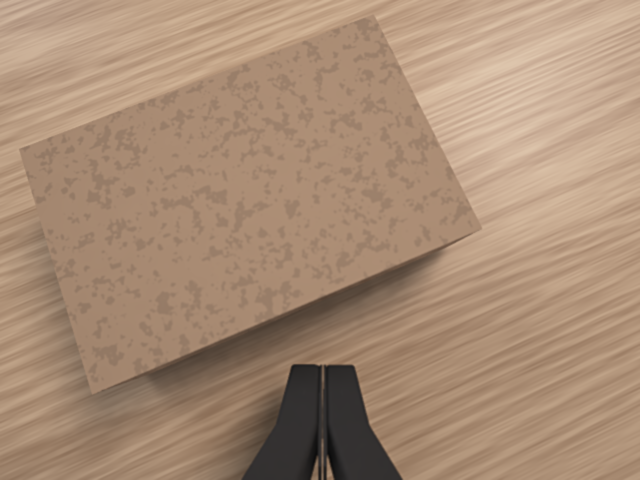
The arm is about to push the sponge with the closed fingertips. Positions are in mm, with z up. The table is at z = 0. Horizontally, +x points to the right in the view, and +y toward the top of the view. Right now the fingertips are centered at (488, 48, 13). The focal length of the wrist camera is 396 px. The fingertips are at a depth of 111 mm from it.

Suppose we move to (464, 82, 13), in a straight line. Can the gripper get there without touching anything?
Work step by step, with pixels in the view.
Path of the gripper's tip: (322, 379) to (244, 260)
Height above the table: 13 mm to 13 mm
After 15 mm, a finger hits the sponge at (265, 321).
Answer: No

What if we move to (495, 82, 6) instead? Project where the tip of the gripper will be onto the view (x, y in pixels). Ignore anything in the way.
(347, 263)

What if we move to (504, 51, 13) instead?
(380, 370)

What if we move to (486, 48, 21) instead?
(316, 384)

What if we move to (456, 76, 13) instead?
(215, 282)
